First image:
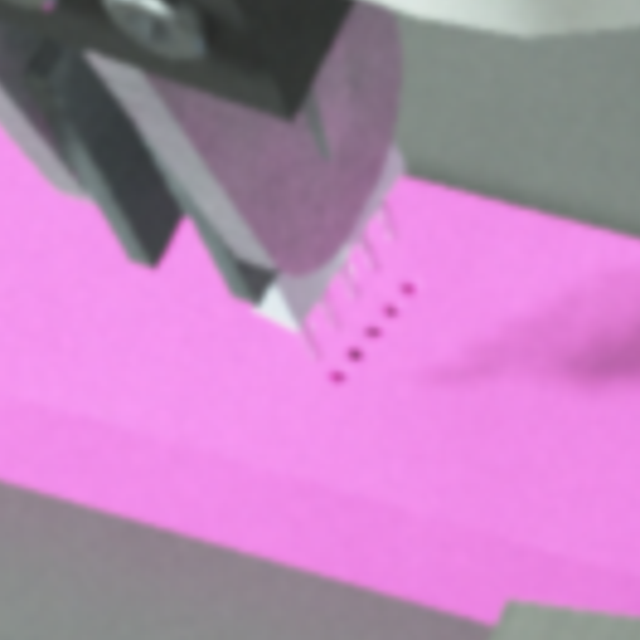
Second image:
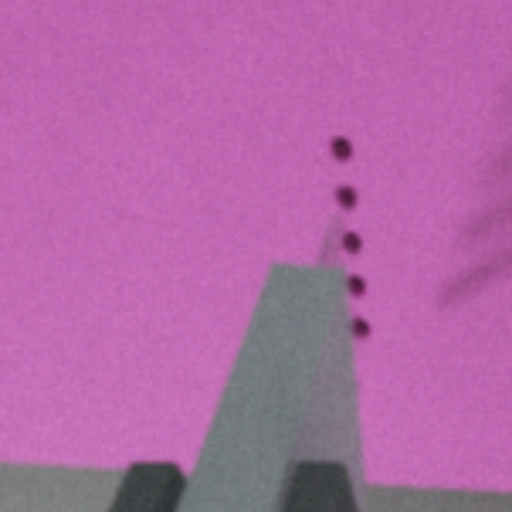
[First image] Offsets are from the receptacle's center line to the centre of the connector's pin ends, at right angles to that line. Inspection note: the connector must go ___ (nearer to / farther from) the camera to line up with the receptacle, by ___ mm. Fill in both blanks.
Farther from, 3 mm
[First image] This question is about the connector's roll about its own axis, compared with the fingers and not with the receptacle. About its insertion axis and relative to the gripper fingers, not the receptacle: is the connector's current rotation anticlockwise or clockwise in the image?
clockwise
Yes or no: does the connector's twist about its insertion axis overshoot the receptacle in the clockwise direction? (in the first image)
Yes
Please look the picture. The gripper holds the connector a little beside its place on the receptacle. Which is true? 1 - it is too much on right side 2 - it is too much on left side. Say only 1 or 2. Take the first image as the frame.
2
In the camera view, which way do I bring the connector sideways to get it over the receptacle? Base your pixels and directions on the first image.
To the right
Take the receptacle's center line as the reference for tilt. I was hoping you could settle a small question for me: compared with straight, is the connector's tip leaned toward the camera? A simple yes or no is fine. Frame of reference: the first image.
No
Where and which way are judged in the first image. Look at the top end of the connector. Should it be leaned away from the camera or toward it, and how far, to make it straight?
Away from the camera, 21 degrees
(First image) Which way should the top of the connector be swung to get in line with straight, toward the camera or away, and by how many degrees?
Away from the camera, 21°
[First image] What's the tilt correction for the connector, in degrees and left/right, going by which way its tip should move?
7° left
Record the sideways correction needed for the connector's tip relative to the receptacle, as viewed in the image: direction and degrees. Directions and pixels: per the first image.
Left, 7°
